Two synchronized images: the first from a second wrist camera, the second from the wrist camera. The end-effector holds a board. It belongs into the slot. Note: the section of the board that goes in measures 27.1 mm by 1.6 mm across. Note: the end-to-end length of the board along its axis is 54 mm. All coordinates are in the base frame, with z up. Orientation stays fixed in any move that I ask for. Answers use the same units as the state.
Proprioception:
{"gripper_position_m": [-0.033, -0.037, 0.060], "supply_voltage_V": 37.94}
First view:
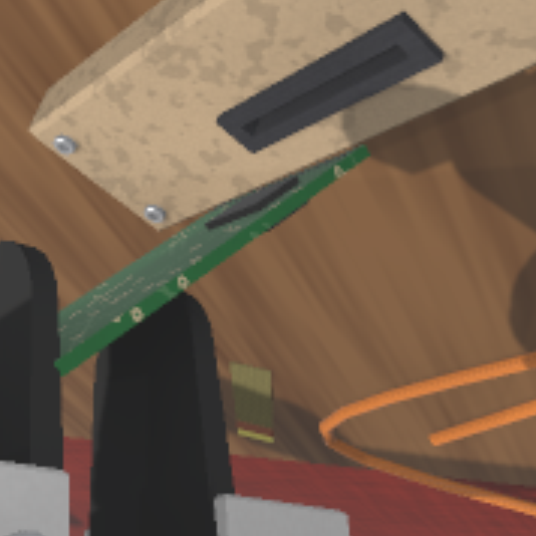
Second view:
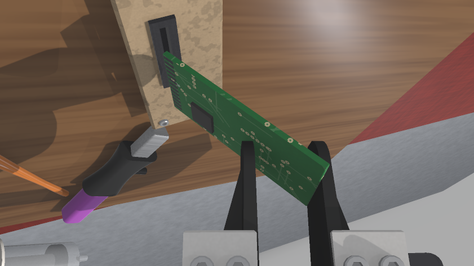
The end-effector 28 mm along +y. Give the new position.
[-0.033, -0.009, 0.060]
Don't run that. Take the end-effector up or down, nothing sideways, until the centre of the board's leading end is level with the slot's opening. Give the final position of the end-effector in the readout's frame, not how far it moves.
[-0.033, -0.037, 0.048]
